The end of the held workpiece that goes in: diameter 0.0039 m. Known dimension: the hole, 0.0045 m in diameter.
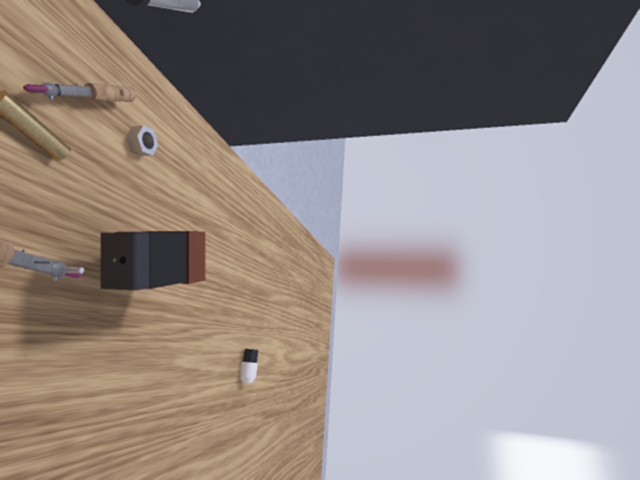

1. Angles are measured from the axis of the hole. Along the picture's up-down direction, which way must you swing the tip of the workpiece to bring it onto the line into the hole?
Upward
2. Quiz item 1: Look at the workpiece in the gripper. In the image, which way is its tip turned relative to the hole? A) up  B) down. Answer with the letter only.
B
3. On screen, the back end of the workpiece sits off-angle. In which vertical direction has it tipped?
Up
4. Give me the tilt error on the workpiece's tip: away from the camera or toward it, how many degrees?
Away from the camera, 11°
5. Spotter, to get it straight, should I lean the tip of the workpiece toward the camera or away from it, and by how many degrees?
Toward the camera, 11°
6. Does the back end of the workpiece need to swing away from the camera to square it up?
Yes
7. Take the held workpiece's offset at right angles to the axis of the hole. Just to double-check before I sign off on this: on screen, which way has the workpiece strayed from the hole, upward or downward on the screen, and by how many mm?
Downward, 5.6 mm
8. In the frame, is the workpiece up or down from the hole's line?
It's down from the line in the frame.
